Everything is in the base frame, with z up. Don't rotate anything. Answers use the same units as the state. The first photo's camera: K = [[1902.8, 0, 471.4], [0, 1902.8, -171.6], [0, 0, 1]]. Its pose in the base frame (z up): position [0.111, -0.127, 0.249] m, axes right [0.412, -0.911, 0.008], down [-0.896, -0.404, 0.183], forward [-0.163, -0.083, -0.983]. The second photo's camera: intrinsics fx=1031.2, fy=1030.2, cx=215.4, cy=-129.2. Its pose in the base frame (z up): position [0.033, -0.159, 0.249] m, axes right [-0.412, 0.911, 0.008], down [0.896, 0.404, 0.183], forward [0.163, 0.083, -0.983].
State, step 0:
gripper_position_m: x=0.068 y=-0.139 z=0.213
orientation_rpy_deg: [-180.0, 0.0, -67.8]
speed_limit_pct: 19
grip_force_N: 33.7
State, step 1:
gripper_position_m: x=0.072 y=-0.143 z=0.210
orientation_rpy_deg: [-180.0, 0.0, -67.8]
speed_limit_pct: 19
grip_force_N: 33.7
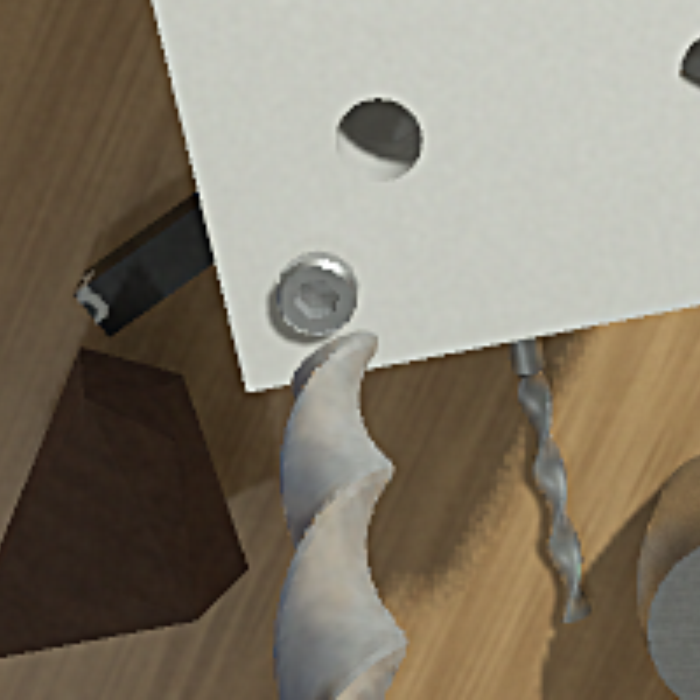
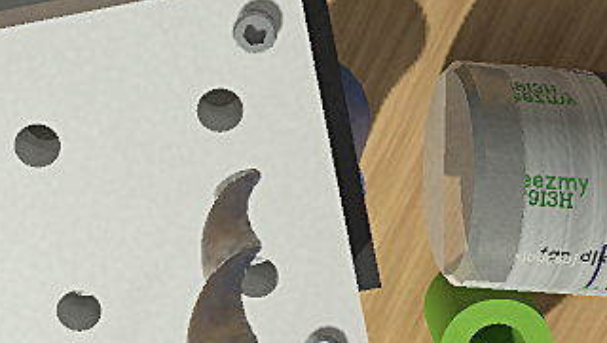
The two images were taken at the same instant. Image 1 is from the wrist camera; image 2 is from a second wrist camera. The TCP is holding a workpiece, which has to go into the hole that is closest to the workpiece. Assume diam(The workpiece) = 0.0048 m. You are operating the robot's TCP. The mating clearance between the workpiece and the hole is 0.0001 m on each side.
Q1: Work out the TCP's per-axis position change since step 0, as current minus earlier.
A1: x=0.004 y=-0.004 z=-0.003
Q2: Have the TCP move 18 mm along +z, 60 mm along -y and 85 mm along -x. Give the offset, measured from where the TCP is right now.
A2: x=-0.085 y=-0.060 z=0.018
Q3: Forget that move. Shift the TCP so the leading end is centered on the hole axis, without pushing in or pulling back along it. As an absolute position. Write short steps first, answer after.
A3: Now at x=0.072 y=-0.143 z=0.210
Move by x=0.003 y=0.000 z=0.000
x: 0.072 + 0.003 = 0.075
y: -0.143 + 0.000 = -0.143
z: 0.210 + 0.000 = 0.210
Final answer: x=0.075 y=-0.143 z=0.210
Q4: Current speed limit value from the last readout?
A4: 19%
